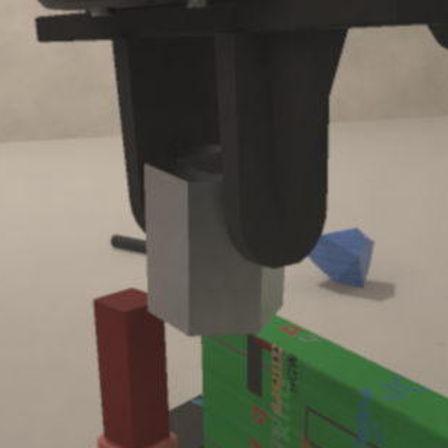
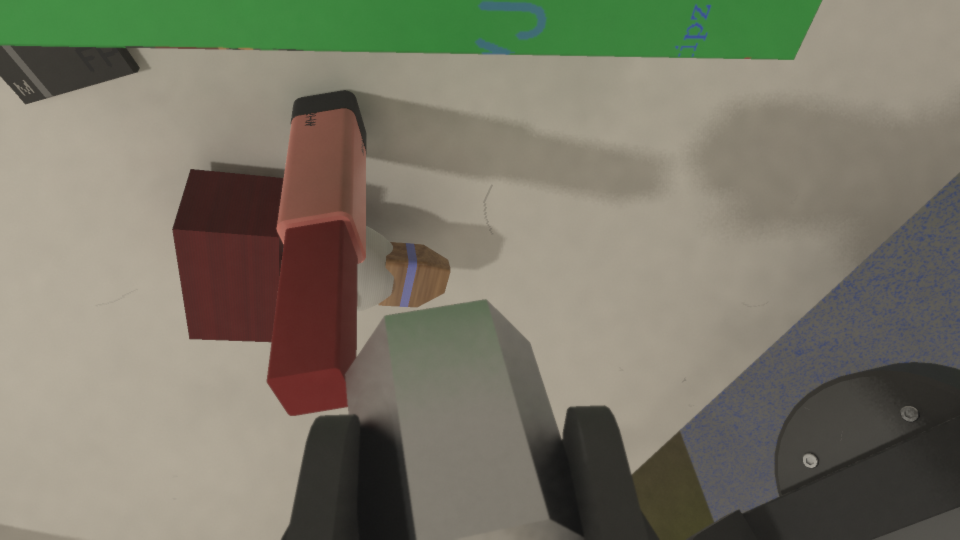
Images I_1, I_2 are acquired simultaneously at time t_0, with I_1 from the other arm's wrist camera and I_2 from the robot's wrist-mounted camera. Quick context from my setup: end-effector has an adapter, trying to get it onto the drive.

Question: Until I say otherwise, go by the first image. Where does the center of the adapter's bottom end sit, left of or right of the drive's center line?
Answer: Right

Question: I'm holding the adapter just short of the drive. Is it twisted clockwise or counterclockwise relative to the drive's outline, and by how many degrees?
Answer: Clockwise, 6.6 degrees.

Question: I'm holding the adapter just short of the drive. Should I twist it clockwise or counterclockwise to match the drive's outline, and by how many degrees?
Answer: Counterclockwise, 6.6 degrees.

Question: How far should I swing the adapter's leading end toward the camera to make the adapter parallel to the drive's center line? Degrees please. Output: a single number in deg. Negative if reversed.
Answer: 5.0

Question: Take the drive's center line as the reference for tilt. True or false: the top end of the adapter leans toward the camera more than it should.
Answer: True

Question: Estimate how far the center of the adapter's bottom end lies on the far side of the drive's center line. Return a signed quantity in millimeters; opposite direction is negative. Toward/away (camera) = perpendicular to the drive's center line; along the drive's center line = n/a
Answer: -13.6

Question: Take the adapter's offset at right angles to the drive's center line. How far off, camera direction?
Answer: 13.6 mm too close to the camera.

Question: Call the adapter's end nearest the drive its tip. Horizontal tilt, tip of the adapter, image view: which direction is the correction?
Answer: Right

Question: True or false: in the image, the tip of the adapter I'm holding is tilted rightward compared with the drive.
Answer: False
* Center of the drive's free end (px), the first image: (128, 299)
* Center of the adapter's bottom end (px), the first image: (216, 309)
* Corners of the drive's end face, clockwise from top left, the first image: (91, 299), (132, 287), (165, 298), (124, 312)
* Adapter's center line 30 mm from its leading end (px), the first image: (218, 182)
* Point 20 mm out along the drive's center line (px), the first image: (123, 218)
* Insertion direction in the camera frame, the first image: [0.00, 0.91, 0.41]
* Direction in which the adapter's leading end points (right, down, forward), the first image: [-0.04, 0.87, 0.49]
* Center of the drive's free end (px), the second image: (312, 393)
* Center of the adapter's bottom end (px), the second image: (439, 356)
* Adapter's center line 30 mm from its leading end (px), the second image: (476, 535)
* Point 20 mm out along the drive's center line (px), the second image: (305, 503)
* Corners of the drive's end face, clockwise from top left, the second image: (264, 379), (338, 367), (357, 405), (289, 416)
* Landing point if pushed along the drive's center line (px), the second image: (438, 349)
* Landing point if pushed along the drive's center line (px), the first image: (216, 315)

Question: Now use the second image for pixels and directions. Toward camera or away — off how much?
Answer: 11.9 mm toward the camera.

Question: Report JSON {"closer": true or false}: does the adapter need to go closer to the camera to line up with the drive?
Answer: {"closer": false}
